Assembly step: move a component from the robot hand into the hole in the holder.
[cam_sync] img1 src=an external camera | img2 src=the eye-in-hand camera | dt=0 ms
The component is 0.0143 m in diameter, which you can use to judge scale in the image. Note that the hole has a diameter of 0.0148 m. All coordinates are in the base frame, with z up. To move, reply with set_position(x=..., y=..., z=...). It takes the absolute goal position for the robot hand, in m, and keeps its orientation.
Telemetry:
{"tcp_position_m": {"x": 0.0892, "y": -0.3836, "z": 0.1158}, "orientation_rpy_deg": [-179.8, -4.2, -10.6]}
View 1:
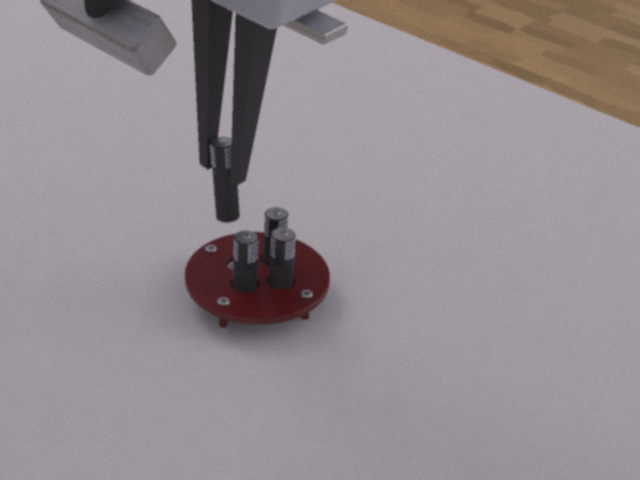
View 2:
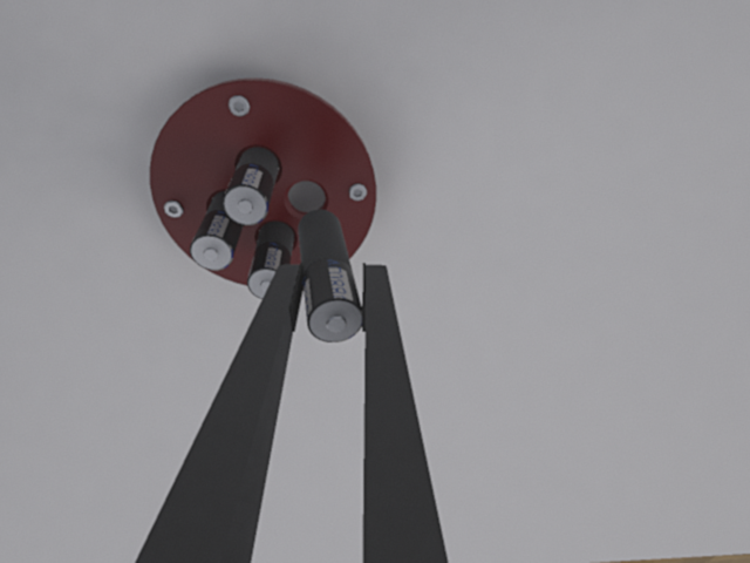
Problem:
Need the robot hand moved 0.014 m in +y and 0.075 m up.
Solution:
set_position(x=0.0892, y=-0.3696, z=0.1908)
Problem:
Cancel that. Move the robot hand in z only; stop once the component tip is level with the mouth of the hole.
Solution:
set_position(x=0.0892, y=-0.3836, z=0.0836)
